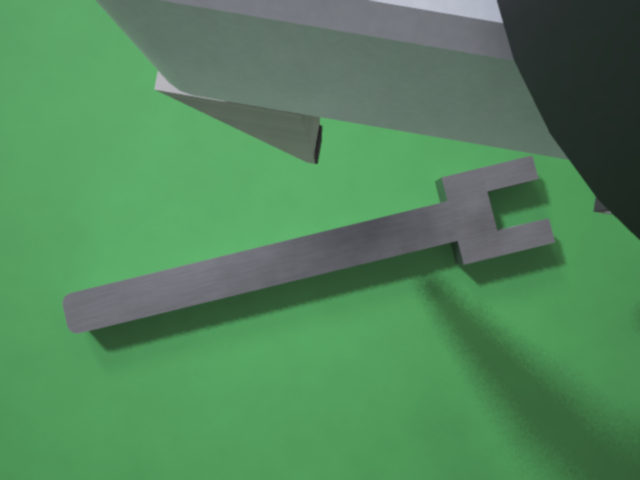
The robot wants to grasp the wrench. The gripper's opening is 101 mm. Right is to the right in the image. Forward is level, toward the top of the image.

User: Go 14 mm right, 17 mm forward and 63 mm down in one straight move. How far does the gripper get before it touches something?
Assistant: About 56 mm
